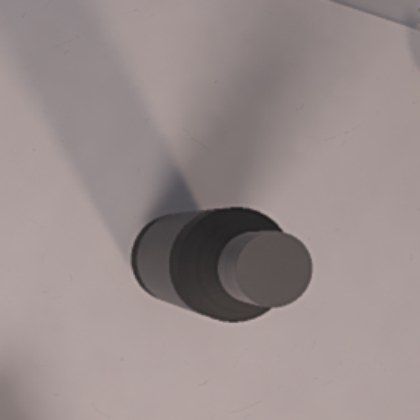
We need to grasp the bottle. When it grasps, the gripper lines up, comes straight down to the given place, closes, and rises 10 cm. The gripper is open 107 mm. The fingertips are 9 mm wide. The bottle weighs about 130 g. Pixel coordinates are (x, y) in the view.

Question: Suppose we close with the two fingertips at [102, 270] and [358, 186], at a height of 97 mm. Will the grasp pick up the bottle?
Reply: No
